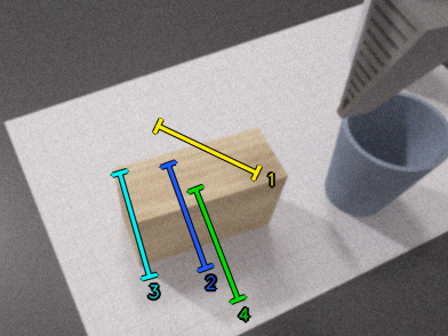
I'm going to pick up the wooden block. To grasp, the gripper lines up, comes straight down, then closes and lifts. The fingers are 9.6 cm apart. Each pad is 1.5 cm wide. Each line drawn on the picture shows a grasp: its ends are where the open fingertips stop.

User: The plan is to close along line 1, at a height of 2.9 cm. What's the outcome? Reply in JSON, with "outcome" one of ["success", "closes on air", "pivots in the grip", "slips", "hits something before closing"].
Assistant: {"outcome": "hits something before closing"}
